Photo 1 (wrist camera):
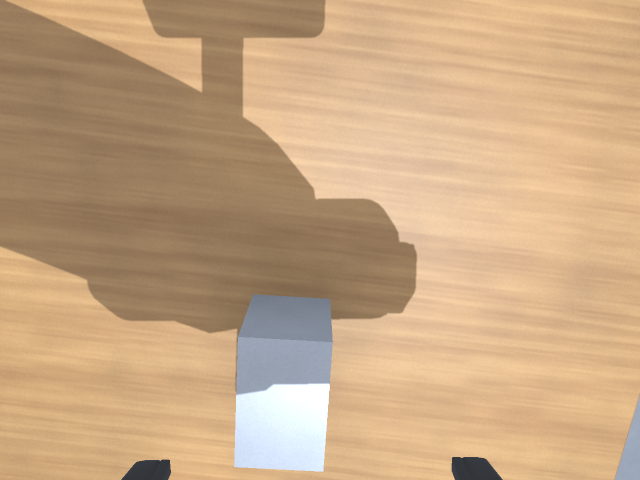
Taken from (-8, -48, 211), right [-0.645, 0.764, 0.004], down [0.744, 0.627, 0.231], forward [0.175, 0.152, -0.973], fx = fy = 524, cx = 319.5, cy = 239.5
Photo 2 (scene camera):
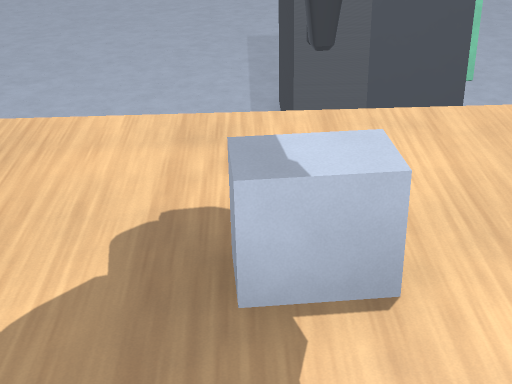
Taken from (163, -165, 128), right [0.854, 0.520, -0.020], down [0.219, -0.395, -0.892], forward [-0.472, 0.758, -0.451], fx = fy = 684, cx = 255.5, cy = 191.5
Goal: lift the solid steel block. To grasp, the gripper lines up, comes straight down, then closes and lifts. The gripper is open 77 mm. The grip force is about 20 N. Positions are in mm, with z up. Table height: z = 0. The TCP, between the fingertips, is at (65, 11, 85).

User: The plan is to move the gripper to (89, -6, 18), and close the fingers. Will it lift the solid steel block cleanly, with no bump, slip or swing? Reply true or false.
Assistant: true

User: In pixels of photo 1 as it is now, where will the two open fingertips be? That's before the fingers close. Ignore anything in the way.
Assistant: (146, 372) and (337, 370)

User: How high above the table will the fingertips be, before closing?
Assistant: 18 mm
